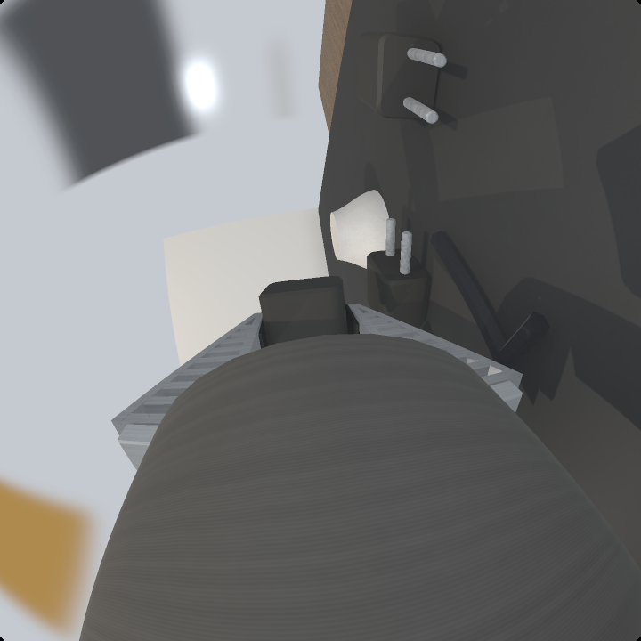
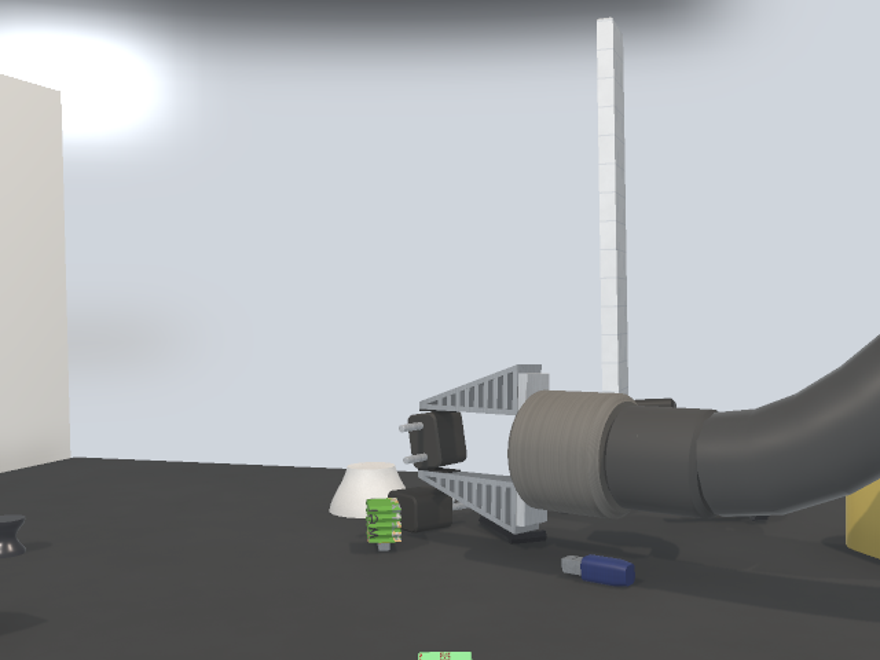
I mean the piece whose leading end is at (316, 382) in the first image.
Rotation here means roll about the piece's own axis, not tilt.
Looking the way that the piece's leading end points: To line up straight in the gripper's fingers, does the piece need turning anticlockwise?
yes
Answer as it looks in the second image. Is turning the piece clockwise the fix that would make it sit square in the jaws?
yes
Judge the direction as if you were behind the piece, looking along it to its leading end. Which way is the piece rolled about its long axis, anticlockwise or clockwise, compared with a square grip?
clockwise
